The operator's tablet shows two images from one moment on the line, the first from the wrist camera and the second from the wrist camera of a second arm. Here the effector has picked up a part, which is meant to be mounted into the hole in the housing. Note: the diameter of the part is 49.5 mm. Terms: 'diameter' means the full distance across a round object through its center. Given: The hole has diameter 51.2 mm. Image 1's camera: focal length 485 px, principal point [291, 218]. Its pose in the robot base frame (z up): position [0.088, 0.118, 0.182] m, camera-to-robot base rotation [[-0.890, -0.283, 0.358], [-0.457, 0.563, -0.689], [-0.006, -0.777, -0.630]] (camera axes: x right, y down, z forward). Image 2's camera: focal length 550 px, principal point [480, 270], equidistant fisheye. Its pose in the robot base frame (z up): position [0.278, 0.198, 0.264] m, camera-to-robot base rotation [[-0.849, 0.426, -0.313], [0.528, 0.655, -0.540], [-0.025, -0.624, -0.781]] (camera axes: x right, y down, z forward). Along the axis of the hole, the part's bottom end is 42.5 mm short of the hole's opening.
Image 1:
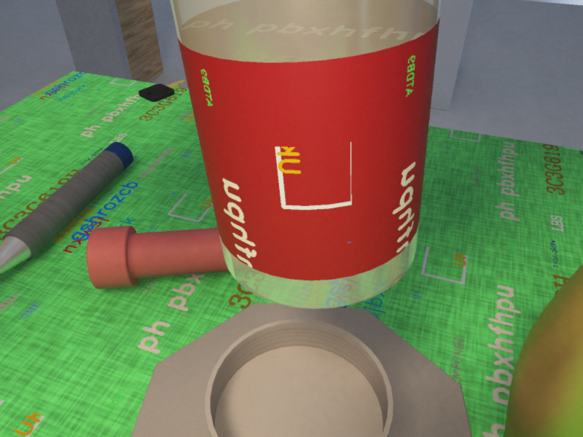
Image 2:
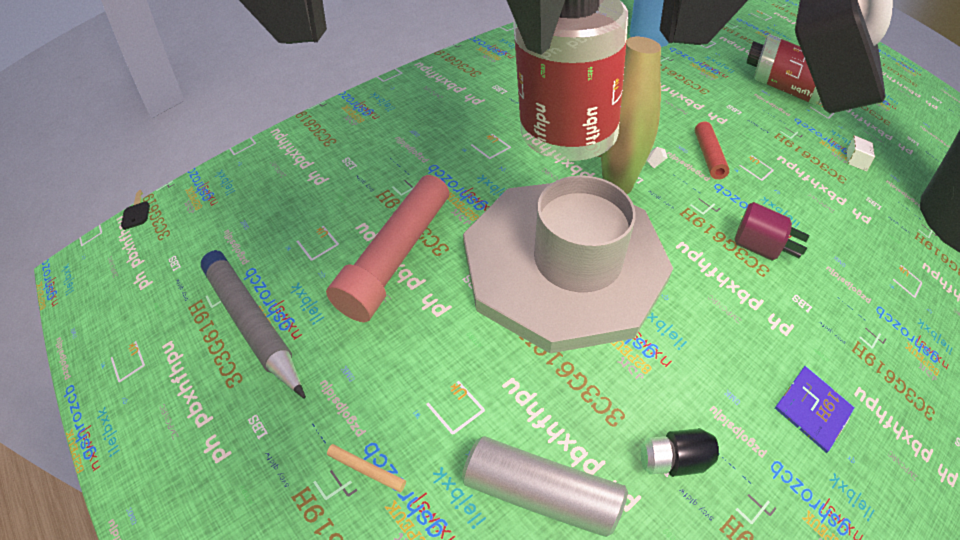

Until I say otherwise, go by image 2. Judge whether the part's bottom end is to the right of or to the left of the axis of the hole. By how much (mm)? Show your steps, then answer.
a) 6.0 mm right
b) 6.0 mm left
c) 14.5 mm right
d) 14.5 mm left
Lower end at [569, 130], hole at [587, 208]
Gap along the axis ≈ 42.5 mm
Pushed straight in, it lands at [562, 191]
Its miss has a component of 26.3 px to the left
Scale that way ≈ 1.81 px/mm
Offset = 26.3 / 1.81 = 14.5 mm
Final answer: d
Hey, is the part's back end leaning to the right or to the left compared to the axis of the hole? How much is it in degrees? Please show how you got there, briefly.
Lower end at [569, 130]
50 mm back along its center line: [570, 46]
If it were straight, that would be at [577, 44]
The difference has a component of 7.1 px to the left
At about 2.23 px/mm, that's 7.1 / 2.23 = 3.2 mm
Its back end leans asin(3.2 / 50) = 4° that way, so its lower end points to the right
Final answer: 4° left
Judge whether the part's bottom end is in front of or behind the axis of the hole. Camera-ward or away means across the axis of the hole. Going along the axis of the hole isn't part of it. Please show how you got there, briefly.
Image 2: lower end at [569, 130], hole at [587, 208]
Image 1: lower end at [318, 243], hole at [298, 392]
Let g be the gap along the axis, d the offset away from image 2's camera, and s the offset to the right in image 2
s ≈ -14.6 mm
In image 2 it looks 37.5 mm out along the axis: 0.72 g + 0.7 d + 0.02 s = 37.5
In image 1 it looks 5.0 mm across the axis (right is positive): 0.94 d + 0.34 s = 5.0
Solving: g = 42.2 mm, d = 10.6 mm
Final answer: behind
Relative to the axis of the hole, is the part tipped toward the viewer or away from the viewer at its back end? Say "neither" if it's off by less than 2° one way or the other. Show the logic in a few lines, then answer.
If it were straight, the part would be seen about 54° from end-on
It's seen about 51° from end-on
Its back end leans 54 - 51 = 3° toward the viewer, so its lower end points away from the viewer
Final answer: toward
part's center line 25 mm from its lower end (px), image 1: [314, 160]
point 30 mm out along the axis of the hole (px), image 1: [299, 326]
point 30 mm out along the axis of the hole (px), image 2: [593, 166]
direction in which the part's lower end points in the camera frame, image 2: [0.10, 0.59, 0.80]
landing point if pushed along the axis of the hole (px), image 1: [314, 343]
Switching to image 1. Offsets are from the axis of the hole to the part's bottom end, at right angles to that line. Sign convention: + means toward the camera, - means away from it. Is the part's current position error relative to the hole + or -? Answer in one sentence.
The error is -.
